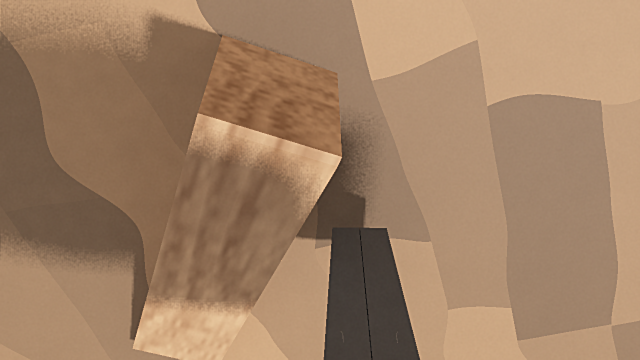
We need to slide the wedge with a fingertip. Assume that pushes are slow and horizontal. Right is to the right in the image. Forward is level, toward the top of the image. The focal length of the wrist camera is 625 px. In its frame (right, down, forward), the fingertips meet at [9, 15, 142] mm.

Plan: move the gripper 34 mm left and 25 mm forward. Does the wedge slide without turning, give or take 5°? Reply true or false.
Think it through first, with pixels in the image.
The push goes from [357, 245] to [195, 153].
In the image, it goes mostly left.
The center of mass is at [229, 215]. Projected to the push's height, it's at [230, 207].
The push's line passes above the center of mass.
Pushing left, above the center of mass, turns it counterclockwise.
Answer: false

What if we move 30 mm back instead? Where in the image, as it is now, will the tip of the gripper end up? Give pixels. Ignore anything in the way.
[353, 334]

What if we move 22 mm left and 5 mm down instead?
[261, 231]
